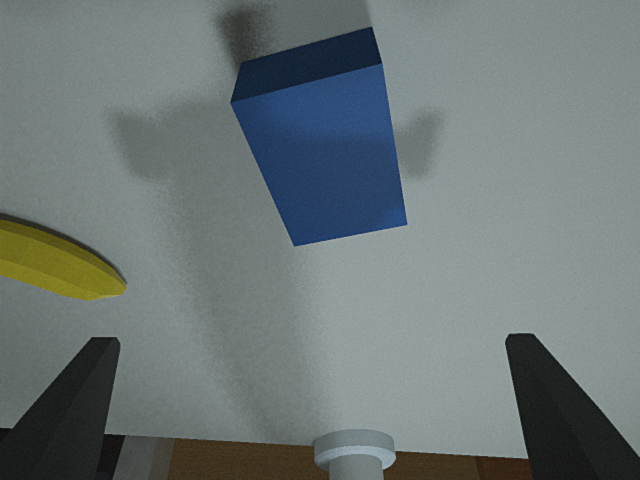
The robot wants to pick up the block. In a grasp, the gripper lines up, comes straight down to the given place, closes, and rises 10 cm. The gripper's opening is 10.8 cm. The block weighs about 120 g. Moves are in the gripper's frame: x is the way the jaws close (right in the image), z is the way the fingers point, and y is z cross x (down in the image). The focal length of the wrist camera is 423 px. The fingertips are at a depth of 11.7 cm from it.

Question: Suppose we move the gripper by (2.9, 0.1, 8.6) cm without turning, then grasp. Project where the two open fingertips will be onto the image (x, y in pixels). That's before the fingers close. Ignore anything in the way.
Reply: (253, 161) and (508, 160)

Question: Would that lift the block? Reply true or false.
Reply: true

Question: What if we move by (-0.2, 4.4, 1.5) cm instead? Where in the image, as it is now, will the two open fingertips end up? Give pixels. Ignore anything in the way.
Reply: (164, 365) and (450, 362)

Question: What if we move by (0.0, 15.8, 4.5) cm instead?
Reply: (226, 411) and (401, 409)

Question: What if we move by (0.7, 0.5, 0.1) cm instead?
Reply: (148, 346) and (524, 342)
